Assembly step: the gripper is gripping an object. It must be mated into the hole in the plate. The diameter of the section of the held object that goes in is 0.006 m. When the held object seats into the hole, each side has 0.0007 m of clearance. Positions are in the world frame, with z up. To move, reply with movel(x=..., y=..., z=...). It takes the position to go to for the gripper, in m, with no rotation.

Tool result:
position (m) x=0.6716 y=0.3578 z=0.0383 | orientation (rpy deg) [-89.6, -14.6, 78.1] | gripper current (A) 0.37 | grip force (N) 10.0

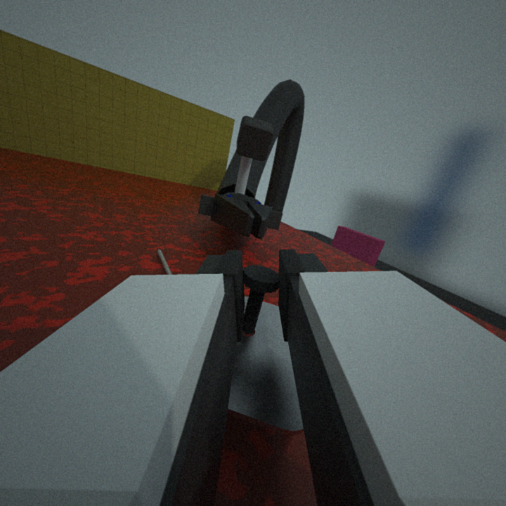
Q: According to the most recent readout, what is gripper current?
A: 0.37 A
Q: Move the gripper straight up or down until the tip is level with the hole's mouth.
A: movel(x=0.6716, y=0.3578, z=0.0381)
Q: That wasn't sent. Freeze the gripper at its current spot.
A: movel(x=0.6716, y=0.3578, z=0.0383)
